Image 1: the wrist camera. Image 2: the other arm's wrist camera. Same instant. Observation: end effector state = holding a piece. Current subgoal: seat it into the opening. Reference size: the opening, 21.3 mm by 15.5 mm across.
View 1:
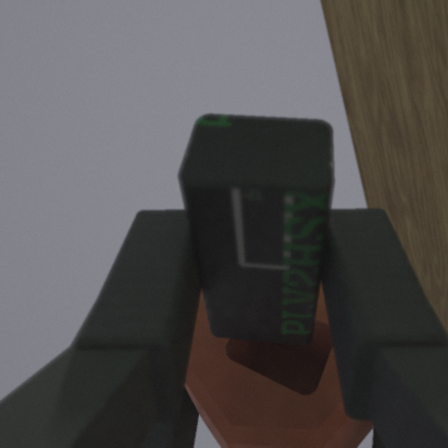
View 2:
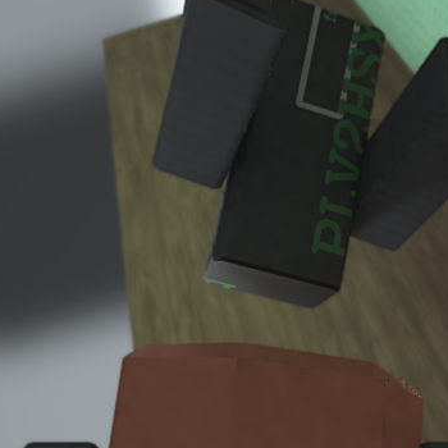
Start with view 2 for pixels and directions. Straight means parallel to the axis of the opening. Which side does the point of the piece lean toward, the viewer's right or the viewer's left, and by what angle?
The viewer's left, 5°

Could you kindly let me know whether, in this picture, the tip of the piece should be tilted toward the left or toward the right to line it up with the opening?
The tip should be tilted toward the right.

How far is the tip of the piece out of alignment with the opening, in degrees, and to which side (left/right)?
5 degrees, left

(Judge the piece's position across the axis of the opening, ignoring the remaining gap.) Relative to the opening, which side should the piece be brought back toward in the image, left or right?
Right
